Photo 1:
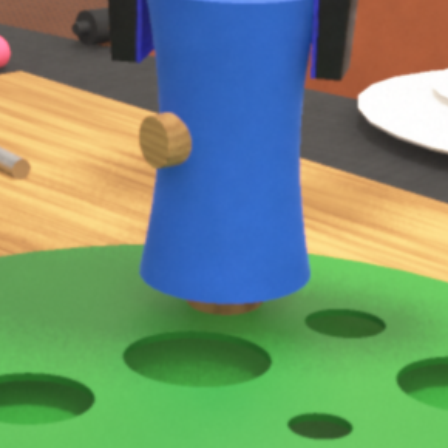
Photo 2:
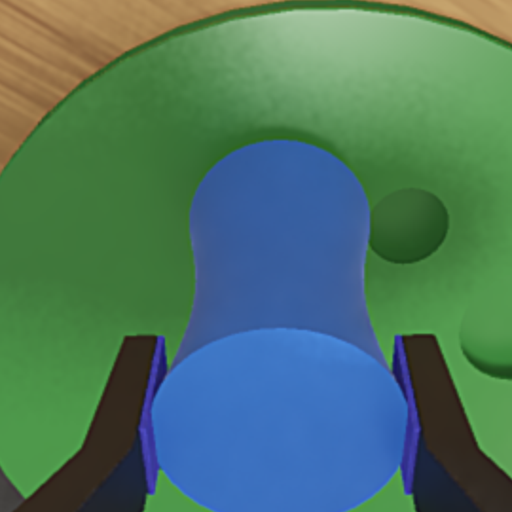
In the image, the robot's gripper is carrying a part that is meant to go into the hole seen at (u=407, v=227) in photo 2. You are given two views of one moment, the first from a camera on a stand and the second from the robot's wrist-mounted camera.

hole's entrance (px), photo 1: [345, 323]
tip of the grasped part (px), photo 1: [224, 300]
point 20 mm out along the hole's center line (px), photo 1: [351, 242]
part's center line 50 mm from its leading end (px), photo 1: [230, 97]
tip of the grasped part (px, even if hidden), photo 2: [279, 213]
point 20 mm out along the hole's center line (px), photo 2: [421, 267]
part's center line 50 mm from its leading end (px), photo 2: [279, 337]
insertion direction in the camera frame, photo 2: [0.00, -0.59, 0.81]
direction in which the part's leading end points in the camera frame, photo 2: [0.02, -0.62, 0.79]
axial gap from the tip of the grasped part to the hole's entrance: 0.5 mm
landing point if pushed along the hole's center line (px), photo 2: [279, 212]
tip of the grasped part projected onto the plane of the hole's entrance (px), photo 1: [224, 302]

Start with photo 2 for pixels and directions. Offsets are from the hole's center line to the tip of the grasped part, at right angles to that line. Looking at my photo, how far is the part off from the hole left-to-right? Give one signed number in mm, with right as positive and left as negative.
-28.1 mm

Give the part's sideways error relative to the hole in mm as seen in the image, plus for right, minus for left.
-28.1 mm

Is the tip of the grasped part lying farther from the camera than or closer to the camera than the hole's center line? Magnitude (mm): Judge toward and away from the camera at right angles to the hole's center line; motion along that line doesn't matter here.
closer, 10.5 mm

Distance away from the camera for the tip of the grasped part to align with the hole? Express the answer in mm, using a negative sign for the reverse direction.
10.5

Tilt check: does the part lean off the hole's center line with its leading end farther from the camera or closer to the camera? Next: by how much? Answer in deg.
closer, 2°

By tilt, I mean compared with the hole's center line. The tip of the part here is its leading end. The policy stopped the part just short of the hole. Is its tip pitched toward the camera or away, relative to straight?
Its tip is pitched toward the camera.

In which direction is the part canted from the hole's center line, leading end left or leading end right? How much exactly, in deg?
right, 1°

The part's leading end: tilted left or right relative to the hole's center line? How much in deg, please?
right, 1°

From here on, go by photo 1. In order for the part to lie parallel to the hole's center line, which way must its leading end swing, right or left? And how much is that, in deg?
left, 1°

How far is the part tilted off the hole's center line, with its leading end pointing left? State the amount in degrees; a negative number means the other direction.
-1

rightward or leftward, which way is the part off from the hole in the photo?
leftward

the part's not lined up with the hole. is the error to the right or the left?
to the left

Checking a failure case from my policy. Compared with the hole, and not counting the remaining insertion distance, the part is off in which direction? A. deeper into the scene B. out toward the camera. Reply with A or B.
A

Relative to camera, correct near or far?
Near
